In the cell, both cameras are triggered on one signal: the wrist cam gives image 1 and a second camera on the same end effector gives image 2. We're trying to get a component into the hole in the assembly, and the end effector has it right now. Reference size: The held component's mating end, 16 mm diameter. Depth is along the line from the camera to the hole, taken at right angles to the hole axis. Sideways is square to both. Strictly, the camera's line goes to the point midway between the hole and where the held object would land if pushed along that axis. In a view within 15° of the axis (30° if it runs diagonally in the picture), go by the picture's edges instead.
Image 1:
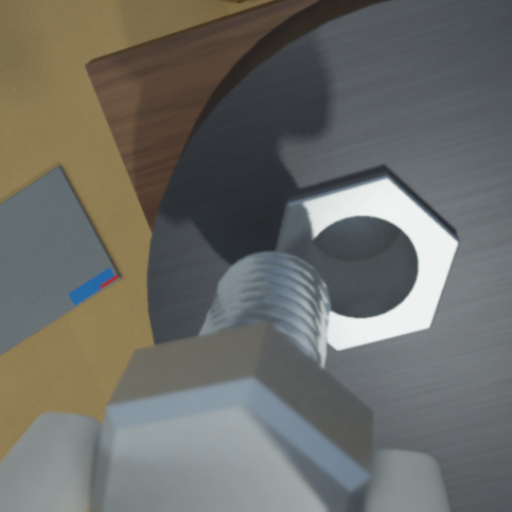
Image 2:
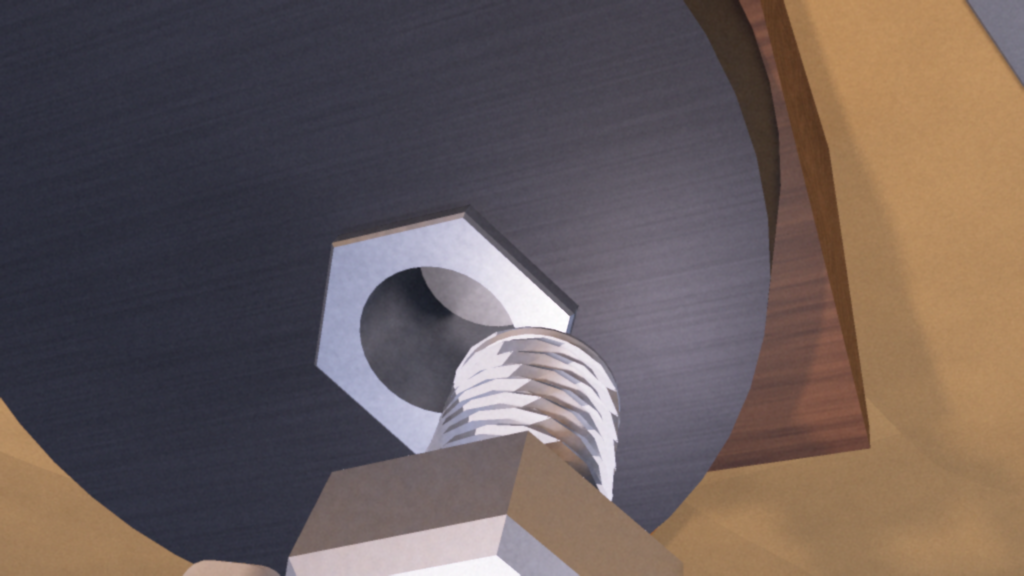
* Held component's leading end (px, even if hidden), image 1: (274, 300)

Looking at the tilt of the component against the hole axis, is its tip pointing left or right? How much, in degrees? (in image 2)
4 degrees left

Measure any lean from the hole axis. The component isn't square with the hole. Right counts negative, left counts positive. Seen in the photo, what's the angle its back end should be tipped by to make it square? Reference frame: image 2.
4°
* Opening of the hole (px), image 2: (438, 342)

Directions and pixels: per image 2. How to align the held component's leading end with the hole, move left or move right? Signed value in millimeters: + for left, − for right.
11.1

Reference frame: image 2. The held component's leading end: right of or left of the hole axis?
Right
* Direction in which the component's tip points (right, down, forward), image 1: [0.14, -0.41, 0.90]
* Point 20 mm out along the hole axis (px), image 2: (373, 447)

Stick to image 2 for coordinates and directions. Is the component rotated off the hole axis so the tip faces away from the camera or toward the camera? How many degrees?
3 degrees away

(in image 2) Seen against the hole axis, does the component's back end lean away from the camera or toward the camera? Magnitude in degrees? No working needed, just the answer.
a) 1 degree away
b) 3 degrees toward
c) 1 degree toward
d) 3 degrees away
b
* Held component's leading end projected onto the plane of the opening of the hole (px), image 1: (276, 269)
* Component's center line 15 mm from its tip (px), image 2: (514, 488)
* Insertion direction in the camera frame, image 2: [0.23, -0.42, 0.88]
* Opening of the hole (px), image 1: (361, 268)
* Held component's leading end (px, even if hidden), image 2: (537, 398)

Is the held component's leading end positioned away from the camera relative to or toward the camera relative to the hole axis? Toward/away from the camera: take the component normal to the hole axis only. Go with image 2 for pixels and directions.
Toward

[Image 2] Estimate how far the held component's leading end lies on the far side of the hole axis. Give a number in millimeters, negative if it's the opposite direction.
-5.7
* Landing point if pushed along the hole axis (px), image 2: (558, 350)
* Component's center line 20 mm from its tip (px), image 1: (252, 384)
